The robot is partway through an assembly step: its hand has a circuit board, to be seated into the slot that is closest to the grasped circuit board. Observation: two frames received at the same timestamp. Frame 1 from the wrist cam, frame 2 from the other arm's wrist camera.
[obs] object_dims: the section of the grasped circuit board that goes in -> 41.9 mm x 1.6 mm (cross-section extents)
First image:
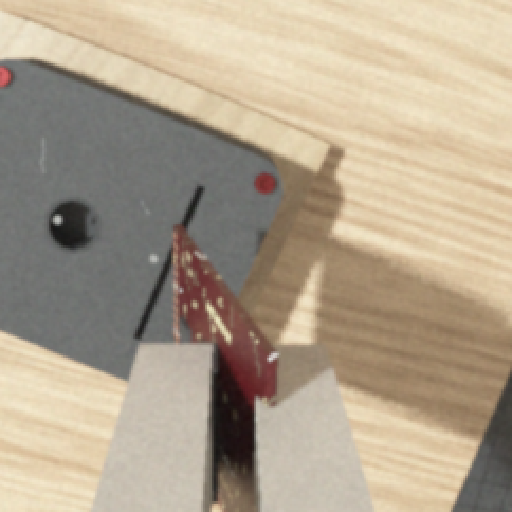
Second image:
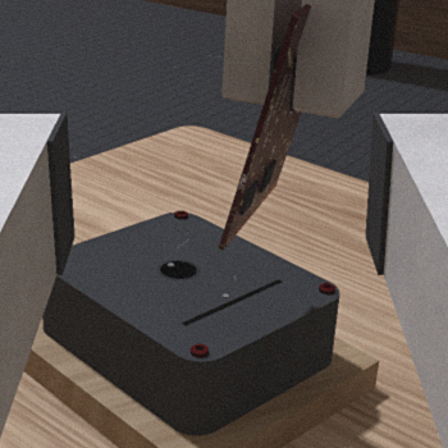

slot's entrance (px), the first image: [168, 264]
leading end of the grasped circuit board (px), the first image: [178, 318]
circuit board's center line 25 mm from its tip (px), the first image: [203, 364]
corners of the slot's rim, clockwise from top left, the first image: [197, 184], [205, 187], [140, 340], [132, 337]
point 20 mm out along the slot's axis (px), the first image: [162, 283]
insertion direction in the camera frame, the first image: [0.00, -0.36, 0.93]
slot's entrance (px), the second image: [234, 301]
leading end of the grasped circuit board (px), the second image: [248, 215]
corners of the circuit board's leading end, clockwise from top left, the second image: [271, 184], [275, 186], [223, 250], [218, 248]
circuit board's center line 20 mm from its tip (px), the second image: [267, 158]
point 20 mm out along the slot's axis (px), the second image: [238, 243]
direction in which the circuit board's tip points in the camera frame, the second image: [-0.25, 0.82, 0.51]
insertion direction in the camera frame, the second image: [-0.06, 0.93, 0.37]
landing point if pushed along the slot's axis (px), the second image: [241, 311]
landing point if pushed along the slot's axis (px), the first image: [185, 282]

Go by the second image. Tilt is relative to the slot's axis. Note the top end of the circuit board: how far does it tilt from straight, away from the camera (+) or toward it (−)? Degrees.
-9°

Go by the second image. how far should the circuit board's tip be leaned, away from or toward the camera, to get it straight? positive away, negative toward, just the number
-9°

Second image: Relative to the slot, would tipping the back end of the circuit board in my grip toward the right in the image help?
No

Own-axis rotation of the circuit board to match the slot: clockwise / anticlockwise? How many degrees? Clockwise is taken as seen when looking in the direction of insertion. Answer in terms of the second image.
23° clockwise

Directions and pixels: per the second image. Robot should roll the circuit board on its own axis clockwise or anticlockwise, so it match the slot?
clockwise

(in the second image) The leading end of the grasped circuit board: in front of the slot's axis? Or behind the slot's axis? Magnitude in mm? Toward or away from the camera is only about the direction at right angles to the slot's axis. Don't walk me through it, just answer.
6 mm in front

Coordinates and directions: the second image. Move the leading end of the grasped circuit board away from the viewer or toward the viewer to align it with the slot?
away

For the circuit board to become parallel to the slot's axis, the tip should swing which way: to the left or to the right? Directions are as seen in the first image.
right
